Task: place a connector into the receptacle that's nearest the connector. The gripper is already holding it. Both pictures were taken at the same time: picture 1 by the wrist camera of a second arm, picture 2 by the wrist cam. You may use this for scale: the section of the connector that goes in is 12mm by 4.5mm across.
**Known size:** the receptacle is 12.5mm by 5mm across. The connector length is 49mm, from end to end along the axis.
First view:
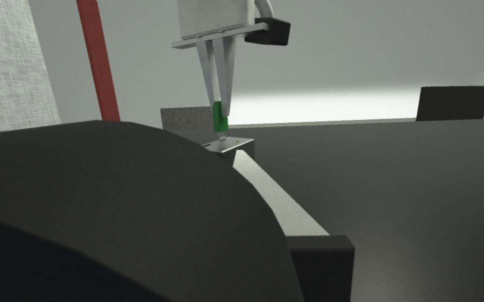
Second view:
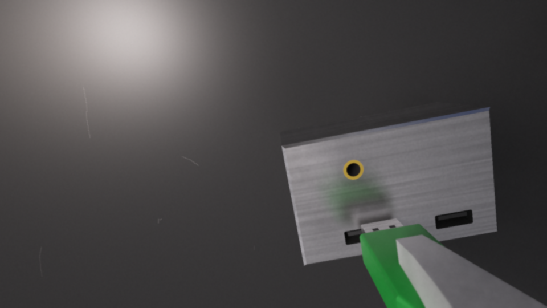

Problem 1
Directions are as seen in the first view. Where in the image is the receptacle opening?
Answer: [222, 140]
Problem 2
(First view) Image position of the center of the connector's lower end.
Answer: [221, 139]
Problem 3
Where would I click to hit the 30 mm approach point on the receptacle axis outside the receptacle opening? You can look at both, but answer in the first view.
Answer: [221, 117]
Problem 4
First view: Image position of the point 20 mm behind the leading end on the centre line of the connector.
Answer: [220, 124]
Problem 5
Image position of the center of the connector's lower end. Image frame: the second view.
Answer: [379, 227]
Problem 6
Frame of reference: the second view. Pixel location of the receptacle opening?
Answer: [363, 235]
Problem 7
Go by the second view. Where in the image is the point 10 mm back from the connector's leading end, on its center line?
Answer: [389, 240]
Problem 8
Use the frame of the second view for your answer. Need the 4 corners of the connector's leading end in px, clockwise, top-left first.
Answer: [360, 224], [396, 218], [398, 230], [362, 236]
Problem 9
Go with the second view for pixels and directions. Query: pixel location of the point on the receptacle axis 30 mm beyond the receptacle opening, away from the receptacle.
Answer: [393, 285]
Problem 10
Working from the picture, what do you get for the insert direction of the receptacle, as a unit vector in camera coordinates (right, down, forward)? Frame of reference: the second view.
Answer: [0.00, -0.20, 0.98]
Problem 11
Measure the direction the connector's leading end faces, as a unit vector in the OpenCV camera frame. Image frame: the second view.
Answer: [0.00, -0.19, 0.98]
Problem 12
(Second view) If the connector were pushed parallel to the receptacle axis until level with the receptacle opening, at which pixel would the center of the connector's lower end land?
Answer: [377, 225]
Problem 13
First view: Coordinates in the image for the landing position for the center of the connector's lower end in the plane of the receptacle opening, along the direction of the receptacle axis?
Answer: [222, 141]
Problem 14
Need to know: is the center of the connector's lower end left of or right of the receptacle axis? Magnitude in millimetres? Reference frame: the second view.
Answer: 4.7 mm right
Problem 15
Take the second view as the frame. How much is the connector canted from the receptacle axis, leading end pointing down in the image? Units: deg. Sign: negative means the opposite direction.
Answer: 1
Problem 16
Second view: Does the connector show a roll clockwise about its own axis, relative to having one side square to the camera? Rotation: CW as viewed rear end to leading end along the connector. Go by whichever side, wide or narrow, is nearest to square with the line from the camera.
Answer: Yes
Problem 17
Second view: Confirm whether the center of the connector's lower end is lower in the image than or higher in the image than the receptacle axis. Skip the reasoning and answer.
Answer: Higher
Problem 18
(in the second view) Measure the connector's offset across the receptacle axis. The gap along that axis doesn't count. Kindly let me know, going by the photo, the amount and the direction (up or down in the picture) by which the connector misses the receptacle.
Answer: Up, 3.7 mm
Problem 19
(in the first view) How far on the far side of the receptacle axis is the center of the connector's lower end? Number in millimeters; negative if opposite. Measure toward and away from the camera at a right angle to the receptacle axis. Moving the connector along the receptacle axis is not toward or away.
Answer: -5.9
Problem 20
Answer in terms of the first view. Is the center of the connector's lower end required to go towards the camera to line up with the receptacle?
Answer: No
